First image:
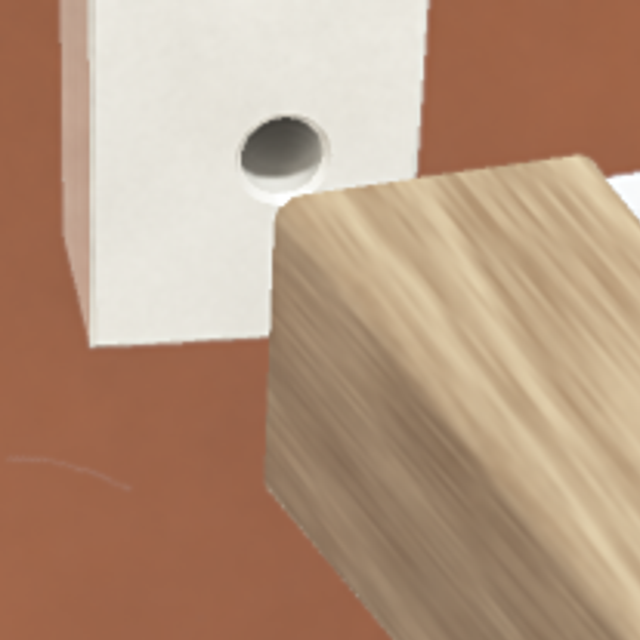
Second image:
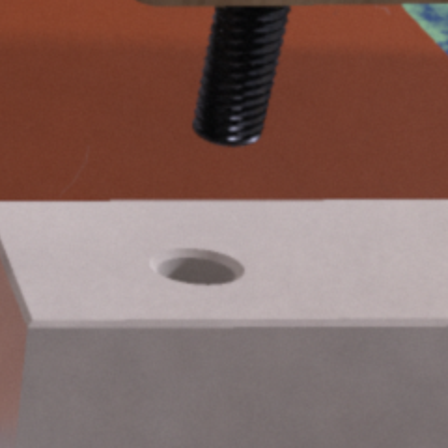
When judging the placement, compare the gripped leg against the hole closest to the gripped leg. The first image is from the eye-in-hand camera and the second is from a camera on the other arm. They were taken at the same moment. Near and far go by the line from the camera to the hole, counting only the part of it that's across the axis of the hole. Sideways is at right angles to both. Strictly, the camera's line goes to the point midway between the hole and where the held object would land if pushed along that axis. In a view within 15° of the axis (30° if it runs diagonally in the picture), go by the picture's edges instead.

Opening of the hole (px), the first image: (283, 159)
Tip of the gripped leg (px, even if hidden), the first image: (345, 230)
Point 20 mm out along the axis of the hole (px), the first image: (324, 266)
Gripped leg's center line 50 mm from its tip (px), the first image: (604, 545)
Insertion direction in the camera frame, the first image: [-0.11, -0.60, 0.79]
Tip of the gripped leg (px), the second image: (226, 130)
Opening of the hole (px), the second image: (196, 266)
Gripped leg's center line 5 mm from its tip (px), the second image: (237, 77)
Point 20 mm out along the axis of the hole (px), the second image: (229, 47)
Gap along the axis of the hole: 14 mm
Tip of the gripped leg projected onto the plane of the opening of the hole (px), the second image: (203, 279)
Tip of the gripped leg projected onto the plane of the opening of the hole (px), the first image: (316, 158)
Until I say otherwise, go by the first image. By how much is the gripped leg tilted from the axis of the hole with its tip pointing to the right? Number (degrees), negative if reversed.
-10
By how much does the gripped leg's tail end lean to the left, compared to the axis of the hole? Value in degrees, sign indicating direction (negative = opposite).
-10
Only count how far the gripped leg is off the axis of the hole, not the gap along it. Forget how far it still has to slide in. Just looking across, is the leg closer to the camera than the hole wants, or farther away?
farther away
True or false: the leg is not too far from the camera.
False
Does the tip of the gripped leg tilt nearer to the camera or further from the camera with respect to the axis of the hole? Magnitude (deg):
Nearer, 4°
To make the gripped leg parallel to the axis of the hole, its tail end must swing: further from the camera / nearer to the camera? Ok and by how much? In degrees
Nearer, 4°
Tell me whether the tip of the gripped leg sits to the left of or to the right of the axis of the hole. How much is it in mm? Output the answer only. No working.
Right, 3 mm
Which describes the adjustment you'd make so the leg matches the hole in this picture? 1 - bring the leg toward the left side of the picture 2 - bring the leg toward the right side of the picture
1
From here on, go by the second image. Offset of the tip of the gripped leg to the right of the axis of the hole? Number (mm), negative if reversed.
1
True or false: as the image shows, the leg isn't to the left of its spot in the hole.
True
